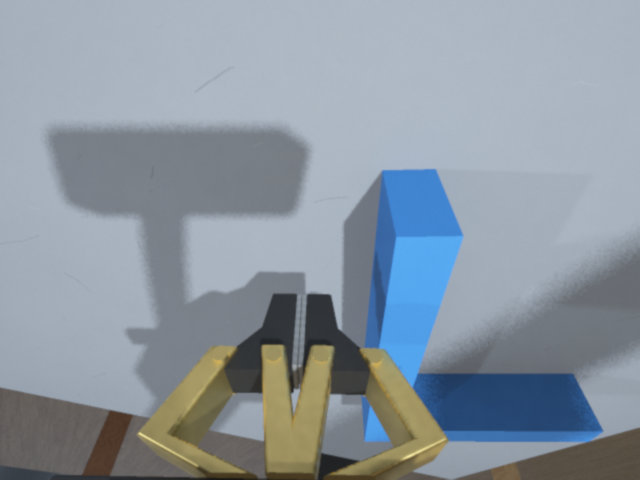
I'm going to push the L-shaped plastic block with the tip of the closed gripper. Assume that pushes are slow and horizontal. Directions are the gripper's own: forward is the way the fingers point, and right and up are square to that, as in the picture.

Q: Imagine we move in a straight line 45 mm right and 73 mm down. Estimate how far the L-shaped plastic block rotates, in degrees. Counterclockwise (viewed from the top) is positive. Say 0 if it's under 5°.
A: 0
